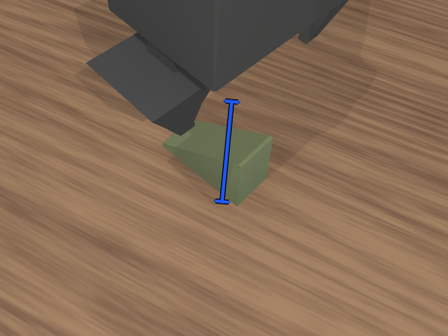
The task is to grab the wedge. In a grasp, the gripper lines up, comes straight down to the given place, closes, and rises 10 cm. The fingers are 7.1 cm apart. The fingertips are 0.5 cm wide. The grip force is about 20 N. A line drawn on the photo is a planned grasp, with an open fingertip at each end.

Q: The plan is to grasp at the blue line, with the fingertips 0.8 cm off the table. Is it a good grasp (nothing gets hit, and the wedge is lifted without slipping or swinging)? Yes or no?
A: Yes
